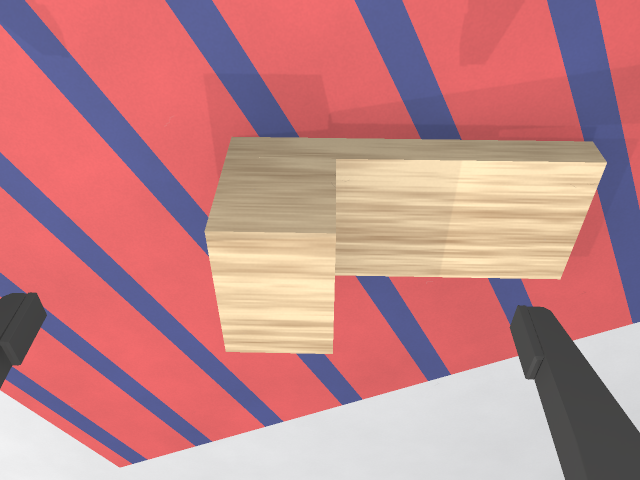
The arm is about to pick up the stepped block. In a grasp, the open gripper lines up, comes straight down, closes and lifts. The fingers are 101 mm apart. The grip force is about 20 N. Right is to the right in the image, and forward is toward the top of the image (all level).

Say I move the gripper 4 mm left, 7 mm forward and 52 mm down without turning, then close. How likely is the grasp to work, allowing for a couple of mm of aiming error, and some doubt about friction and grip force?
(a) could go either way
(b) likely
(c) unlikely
a
